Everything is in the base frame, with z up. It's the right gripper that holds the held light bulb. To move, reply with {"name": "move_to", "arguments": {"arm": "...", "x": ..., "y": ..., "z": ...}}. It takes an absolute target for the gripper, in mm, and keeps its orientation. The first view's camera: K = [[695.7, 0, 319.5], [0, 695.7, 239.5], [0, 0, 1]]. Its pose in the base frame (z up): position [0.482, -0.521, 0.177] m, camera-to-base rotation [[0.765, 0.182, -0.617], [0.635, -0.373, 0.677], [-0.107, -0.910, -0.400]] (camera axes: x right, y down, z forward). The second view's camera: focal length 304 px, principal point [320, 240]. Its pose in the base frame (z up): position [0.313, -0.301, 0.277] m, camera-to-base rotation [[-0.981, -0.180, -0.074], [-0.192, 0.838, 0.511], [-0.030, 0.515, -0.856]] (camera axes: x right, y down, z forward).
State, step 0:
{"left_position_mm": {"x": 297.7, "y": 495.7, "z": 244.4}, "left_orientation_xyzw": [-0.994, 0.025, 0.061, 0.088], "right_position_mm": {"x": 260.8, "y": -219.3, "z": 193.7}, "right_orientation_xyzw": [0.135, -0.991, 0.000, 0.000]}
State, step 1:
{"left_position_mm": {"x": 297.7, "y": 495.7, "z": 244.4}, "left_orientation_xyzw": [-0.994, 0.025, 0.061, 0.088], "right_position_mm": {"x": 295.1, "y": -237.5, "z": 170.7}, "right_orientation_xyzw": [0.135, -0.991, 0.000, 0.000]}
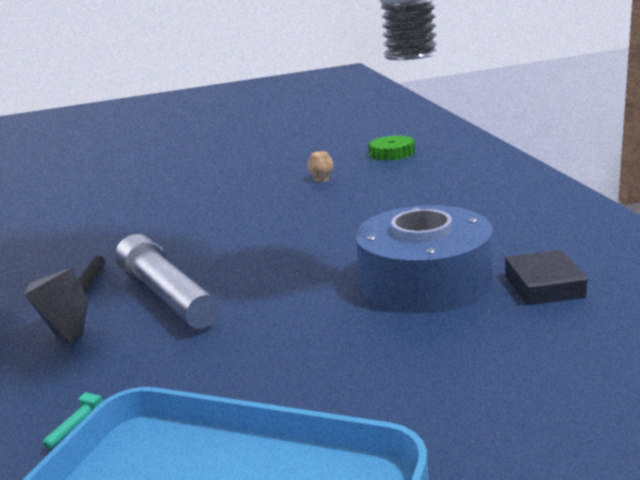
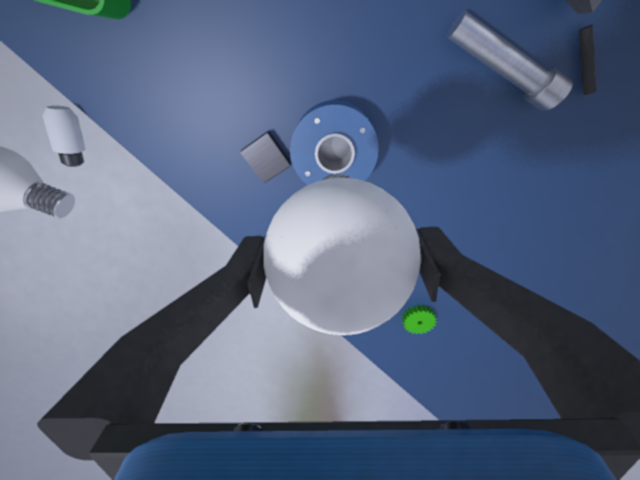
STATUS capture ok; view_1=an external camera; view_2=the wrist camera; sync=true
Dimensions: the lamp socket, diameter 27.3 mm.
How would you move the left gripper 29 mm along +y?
{"name": "move_to", "arguments": {"arm": "left", "x": 297.7, "y": 524.7, "z": 244.4}}

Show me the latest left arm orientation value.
[-0.994, 0.025, 0.061, 0.088]
